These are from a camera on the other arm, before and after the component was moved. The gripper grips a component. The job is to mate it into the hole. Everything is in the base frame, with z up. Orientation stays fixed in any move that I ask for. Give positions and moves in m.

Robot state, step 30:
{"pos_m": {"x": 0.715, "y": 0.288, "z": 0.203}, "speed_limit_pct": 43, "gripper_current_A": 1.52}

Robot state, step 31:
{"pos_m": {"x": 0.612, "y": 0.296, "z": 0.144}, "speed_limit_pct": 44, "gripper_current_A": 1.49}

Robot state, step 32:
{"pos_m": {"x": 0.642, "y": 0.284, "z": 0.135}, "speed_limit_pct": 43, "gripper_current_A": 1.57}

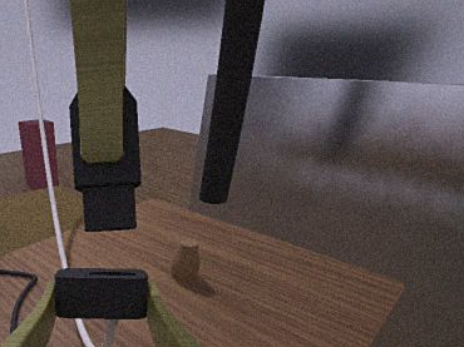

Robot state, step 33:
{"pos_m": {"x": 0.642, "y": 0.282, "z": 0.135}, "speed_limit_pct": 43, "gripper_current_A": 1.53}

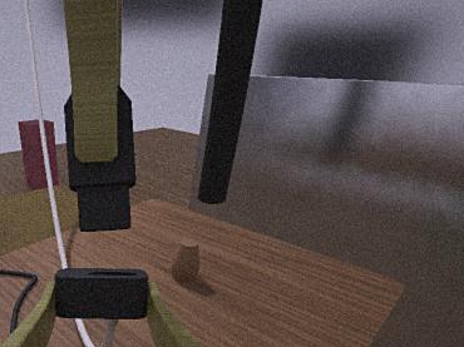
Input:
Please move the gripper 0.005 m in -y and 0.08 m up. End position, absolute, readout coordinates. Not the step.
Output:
{"x": 0.642, "y": 0.277, "z": 0.215}
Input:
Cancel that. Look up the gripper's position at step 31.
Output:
{"x": 0.612, "y": 0.296, "z": 0.144}
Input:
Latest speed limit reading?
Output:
43%
